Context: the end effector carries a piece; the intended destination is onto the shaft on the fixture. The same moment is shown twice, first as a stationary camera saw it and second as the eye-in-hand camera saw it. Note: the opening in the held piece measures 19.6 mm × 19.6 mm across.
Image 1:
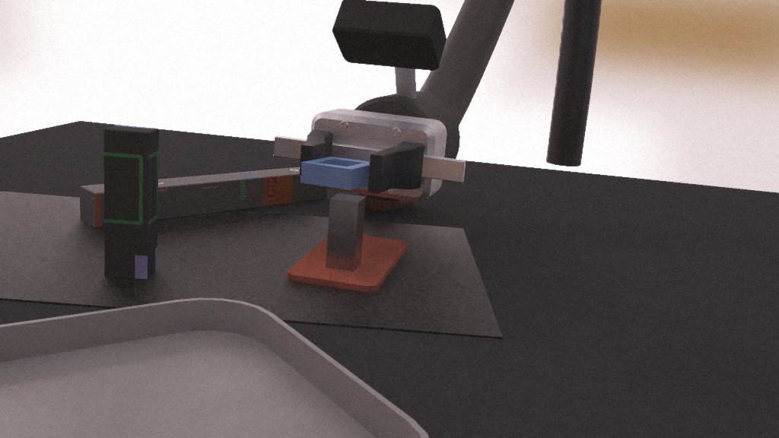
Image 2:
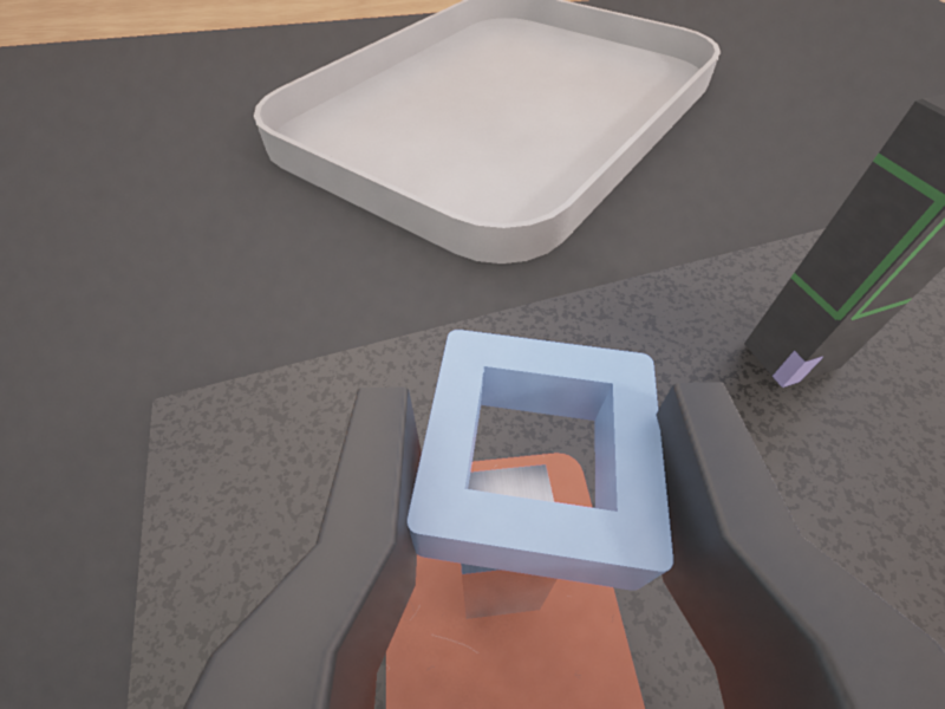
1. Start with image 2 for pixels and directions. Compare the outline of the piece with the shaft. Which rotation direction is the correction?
Counterclockwise

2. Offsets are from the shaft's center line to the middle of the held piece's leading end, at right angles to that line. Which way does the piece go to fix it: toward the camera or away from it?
Toward the camera, 5.7 mm.

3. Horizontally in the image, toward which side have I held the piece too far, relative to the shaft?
The right.

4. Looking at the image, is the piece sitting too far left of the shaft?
No

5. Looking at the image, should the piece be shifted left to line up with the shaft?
Yes

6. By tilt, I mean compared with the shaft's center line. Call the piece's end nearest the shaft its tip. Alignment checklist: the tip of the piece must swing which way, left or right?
right

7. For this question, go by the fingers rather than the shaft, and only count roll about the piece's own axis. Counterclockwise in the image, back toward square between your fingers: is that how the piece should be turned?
Yes

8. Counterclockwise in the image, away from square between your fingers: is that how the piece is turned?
No

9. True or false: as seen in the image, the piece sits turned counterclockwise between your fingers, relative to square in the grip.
False
